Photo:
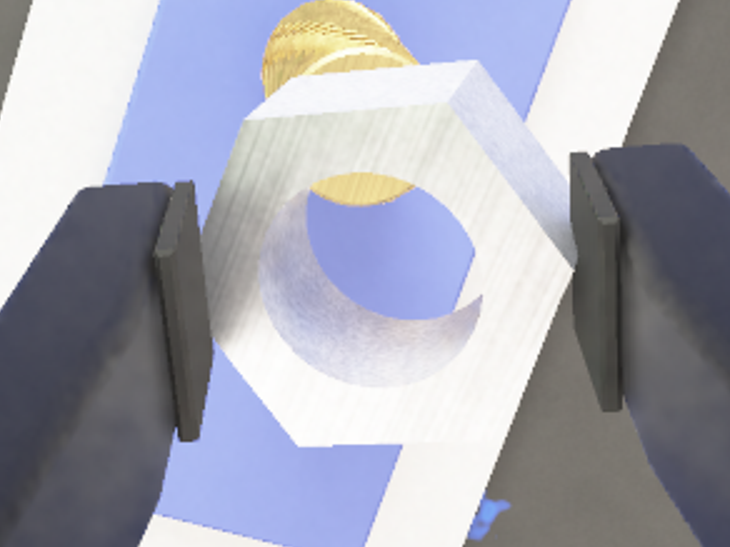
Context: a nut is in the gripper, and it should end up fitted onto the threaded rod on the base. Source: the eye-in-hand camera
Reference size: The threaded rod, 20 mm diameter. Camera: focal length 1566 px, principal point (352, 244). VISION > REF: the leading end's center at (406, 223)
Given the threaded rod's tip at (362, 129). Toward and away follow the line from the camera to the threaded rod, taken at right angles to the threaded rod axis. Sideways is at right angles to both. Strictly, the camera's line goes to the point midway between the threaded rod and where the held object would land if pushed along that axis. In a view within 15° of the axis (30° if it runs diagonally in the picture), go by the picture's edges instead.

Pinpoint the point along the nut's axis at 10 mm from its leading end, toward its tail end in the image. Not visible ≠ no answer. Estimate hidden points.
(385, 257)
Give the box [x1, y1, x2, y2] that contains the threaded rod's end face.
[285, 53, 438, 203]
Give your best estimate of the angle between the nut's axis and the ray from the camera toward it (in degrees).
22
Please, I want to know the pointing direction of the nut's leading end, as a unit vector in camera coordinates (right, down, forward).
[0.23, -0.33, 0.92]
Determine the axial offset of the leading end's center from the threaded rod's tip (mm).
29
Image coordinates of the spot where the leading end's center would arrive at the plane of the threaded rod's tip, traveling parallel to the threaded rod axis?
(370, 151)
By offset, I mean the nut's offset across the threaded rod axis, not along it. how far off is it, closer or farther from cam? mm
farther, 3 mm
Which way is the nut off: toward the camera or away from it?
Away from the camera, 3 mm.
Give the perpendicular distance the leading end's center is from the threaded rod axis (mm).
3
